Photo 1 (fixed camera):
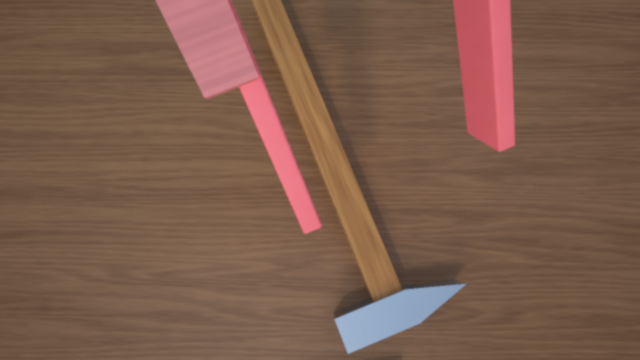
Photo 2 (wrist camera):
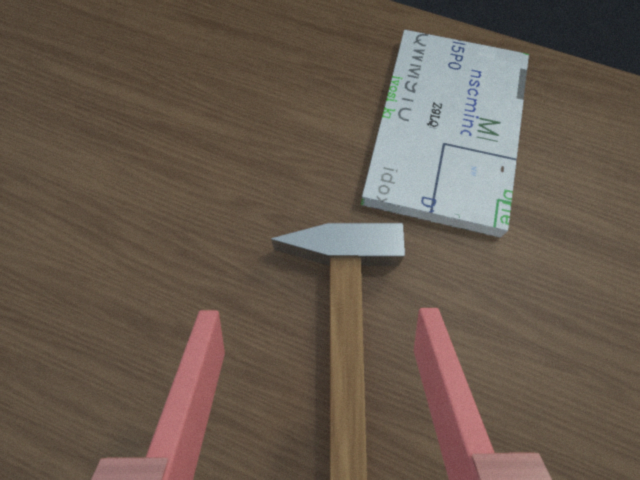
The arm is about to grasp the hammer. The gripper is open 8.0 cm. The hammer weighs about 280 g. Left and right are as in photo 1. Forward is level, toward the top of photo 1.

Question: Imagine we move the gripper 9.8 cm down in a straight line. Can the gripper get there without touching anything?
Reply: No.
